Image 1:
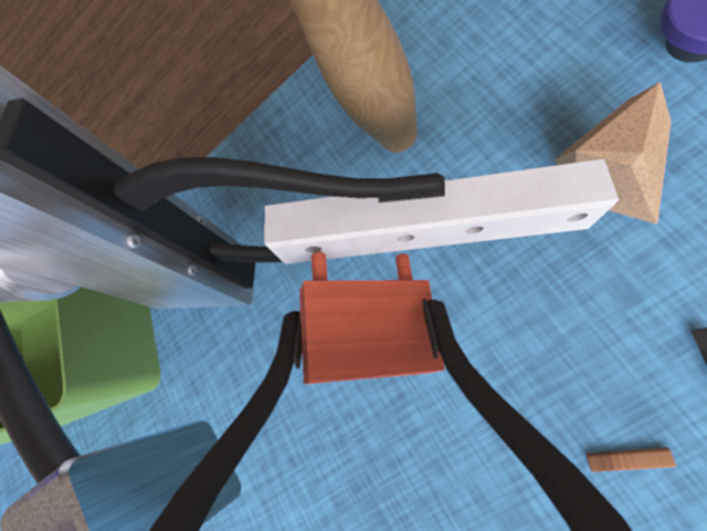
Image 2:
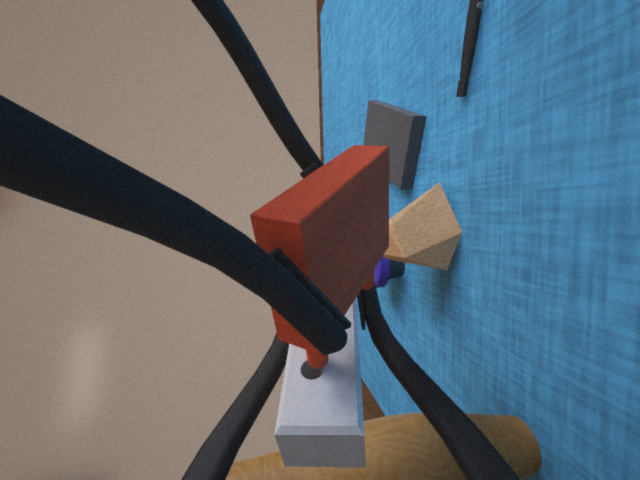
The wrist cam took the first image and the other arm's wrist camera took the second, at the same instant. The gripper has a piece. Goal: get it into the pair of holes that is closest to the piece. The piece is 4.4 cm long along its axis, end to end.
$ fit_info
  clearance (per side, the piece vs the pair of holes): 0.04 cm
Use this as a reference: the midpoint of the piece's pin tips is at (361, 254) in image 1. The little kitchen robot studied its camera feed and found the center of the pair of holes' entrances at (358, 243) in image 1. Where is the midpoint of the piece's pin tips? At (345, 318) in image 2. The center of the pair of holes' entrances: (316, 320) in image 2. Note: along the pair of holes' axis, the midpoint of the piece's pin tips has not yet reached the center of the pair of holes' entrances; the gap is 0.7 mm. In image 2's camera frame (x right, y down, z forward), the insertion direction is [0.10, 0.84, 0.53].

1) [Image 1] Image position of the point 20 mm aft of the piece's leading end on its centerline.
(367, 306)
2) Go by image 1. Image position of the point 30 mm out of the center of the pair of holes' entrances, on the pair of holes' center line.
(365, 328)
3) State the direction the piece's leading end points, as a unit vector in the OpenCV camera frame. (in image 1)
[-0.10, -0.93, 0.34]
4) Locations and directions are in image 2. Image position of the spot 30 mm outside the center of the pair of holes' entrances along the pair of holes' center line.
(303, 234)
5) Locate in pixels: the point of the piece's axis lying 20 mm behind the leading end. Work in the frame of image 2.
(340, 262)
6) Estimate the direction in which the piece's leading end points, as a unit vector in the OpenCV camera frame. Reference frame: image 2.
[0.10, 0.86, 0.50]
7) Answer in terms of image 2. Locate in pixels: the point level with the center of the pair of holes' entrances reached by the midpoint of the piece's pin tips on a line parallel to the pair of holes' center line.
(345, 320)
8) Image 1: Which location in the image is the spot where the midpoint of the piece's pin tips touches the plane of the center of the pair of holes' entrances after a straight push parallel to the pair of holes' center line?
(361, 252)
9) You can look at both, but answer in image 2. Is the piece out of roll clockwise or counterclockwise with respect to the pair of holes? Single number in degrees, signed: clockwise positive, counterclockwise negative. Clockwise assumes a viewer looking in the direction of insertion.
25
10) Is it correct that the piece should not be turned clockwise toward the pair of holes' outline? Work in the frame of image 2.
Yes
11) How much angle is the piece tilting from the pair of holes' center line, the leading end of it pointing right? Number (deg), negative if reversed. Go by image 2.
0
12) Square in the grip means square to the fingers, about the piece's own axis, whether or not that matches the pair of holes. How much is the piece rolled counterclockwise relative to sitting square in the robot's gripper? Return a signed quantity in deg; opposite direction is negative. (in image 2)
-21
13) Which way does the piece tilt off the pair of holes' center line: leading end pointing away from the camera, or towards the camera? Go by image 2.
Towards
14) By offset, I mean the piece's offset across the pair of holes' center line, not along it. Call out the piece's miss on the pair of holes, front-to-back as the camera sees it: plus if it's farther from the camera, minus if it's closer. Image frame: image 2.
-1.2 mm
